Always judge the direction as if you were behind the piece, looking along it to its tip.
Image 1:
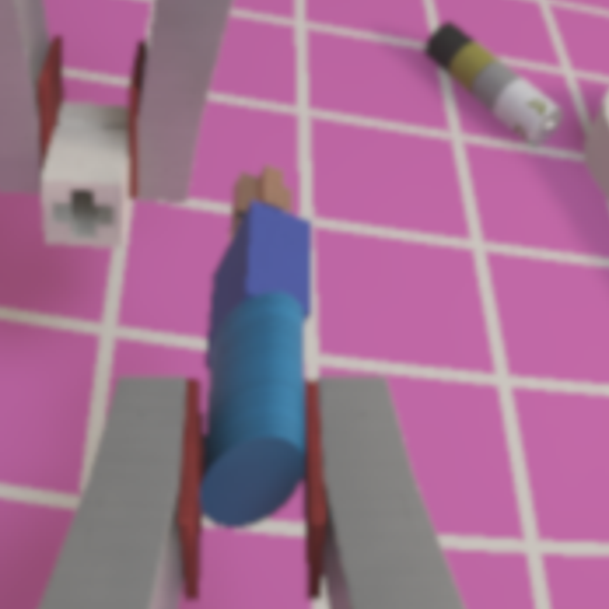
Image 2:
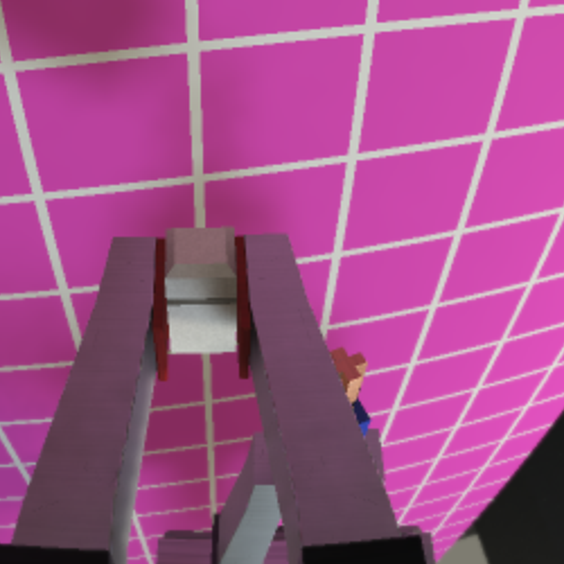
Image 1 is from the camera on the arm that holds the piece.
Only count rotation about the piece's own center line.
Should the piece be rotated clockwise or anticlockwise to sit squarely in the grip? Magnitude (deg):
Anticlockwise, 23°
